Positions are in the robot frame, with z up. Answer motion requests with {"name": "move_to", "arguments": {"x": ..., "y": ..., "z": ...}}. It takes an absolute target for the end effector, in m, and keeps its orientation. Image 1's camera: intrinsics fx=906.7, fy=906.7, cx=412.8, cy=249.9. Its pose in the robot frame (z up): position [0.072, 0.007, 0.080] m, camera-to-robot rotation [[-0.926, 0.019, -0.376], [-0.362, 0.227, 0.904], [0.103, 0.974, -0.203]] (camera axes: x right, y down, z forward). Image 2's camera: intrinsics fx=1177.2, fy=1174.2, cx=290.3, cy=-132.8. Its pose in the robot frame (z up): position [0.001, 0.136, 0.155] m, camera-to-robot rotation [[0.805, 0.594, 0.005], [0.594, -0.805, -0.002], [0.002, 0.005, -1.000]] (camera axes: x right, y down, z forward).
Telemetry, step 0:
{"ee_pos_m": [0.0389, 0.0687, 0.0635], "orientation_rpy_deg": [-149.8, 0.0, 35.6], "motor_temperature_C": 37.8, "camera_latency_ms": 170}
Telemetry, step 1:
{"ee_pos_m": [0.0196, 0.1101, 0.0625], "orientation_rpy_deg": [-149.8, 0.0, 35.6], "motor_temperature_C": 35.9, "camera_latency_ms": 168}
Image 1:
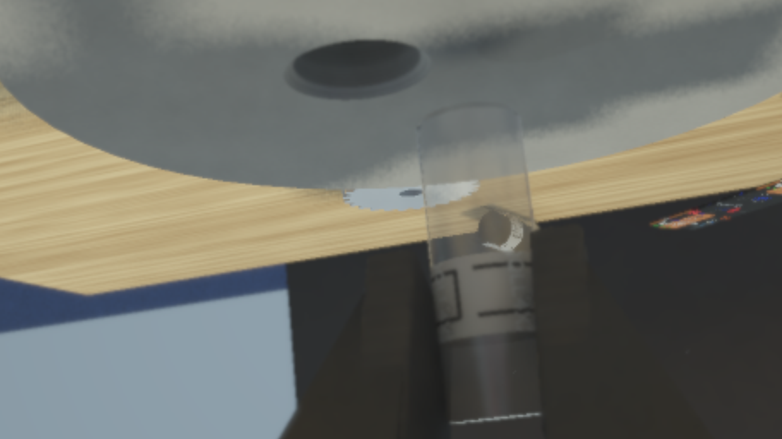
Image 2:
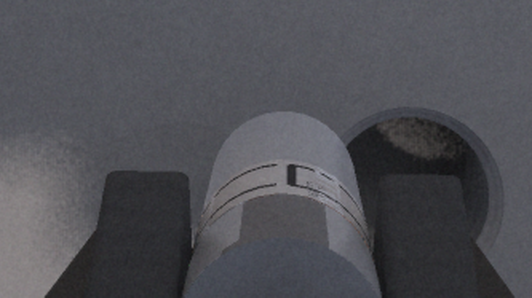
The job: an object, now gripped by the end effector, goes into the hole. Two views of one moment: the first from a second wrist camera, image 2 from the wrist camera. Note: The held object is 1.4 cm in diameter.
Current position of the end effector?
[0.0196, 0.1101, 0.0625]
